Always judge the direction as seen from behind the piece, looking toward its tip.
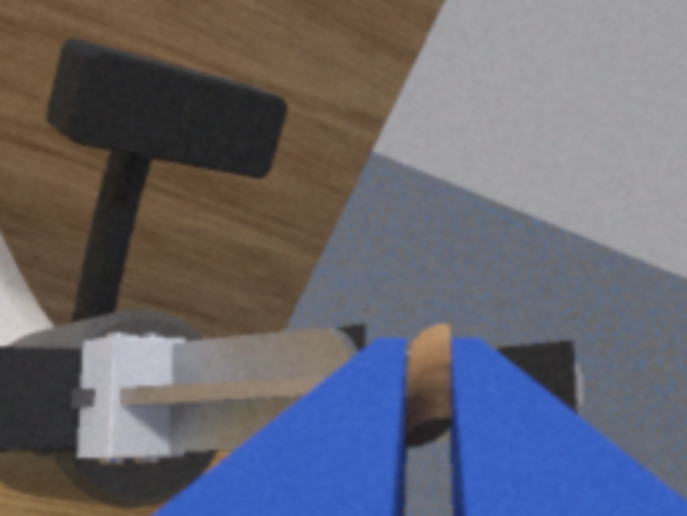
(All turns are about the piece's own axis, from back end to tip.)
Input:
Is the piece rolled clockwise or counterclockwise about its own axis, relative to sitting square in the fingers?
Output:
counterclockwise

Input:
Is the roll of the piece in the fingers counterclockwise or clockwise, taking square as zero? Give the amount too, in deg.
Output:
32° counterclockwise
